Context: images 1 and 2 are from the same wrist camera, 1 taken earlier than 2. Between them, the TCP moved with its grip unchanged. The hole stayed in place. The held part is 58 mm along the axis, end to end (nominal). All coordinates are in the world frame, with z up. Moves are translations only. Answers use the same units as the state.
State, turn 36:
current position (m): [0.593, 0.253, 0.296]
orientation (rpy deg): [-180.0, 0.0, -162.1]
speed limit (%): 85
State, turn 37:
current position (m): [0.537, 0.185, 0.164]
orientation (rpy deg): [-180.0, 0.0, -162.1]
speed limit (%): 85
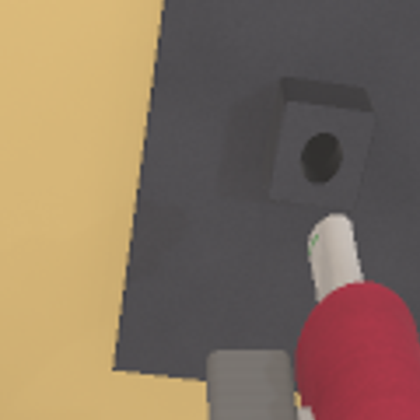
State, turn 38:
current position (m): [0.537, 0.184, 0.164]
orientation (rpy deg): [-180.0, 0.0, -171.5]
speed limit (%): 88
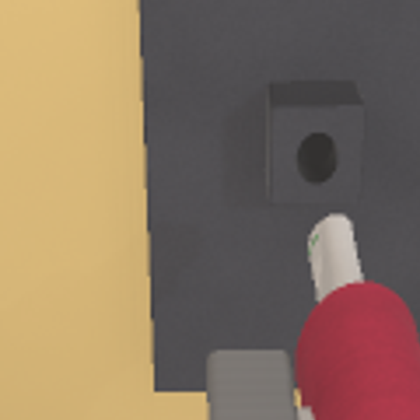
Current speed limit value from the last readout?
88%
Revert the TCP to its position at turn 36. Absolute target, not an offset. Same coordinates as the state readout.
[0.593, 0.253, 0.296]
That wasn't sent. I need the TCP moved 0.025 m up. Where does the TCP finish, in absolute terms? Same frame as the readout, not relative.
[0.537, 0.184, 0.189]
